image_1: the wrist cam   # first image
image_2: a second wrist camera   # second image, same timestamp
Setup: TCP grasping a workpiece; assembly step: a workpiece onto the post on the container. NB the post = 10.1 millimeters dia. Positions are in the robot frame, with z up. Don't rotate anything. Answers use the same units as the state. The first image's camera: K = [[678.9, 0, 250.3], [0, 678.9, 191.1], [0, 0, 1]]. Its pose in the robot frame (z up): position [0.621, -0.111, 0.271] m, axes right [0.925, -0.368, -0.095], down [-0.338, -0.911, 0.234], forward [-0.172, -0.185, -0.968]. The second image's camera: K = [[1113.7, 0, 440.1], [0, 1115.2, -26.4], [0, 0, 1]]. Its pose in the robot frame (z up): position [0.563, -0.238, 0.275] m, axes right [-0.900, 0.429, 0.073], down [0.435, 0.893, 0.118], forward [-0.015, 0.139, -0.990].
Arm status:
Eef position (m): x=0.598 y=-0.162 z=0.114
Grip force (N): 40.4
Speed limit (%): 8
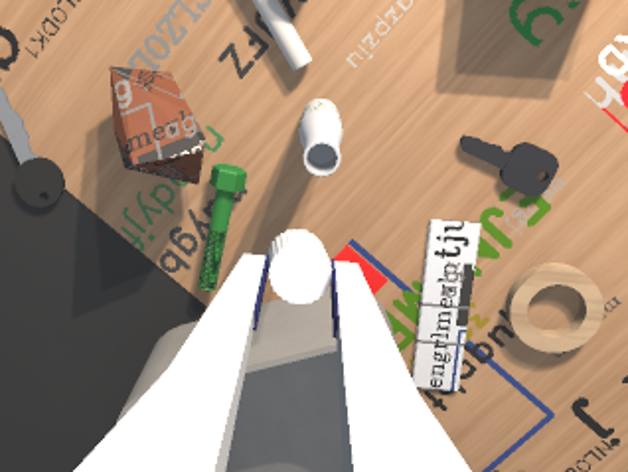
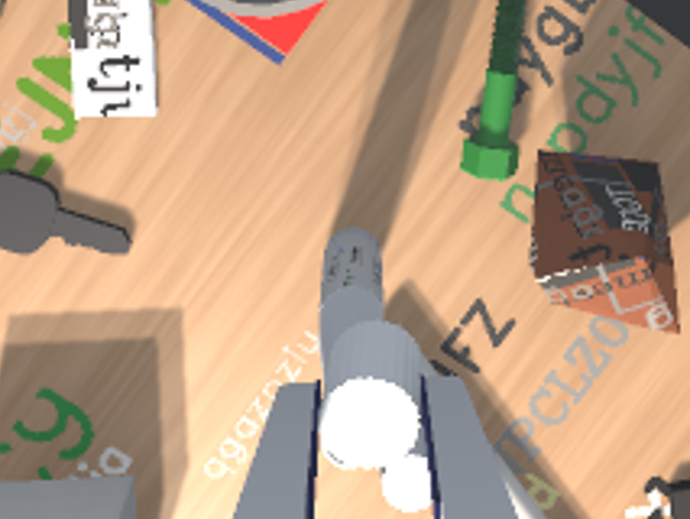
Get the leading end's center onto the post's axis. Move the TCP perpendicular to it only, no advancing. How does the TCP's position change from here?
x=0.014 y=0.019 z=0.000

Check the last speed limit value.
8%

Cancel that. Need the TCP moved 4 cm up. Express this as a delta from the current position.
x=0.000 y=0.000 z=0.040
